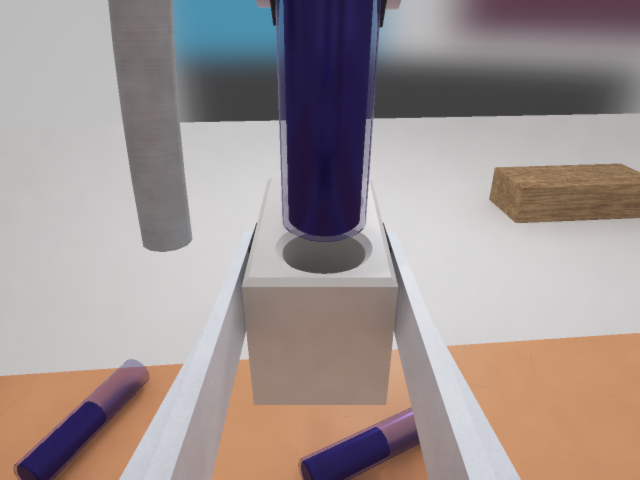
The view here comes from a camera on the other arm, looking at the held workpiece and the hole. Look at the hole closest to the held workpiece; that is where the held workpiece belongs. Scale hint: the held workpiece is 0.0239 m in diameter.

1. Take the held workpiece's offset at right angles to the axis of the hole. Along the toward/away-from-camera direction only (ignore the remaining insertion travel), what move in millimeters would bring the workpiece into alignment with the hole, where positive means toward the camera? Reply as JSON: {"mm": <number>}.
{"mm": -2.9}
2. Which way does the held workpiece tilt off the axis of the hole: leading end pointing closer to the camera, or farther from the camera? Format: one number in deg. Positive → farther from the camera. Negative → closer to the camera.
0.1
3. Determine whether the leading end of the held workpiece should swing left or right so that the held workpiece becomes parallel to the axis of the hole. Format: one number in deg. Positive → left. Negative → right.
-0.7
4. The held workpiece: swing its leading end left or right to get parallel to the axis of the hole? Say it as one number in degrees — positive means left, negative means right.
-0.7
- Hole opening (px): (323, 246)
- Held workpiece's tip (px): (324, 222)
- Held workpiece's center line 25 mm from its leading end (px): (325, 138)
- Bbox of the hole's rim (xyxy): [282, 226, 365, 269]
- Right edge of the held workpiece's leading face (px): (361, 223)
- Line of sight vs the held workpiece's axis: 61.7 degrees
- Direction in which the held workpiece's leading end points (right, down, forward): [-0.01, 0.86, 0.51]
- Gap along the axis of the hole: 9.6 mm
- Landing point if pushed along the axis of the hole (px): (324, 251)
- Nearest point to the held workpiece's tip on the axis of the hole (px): (324, 218)
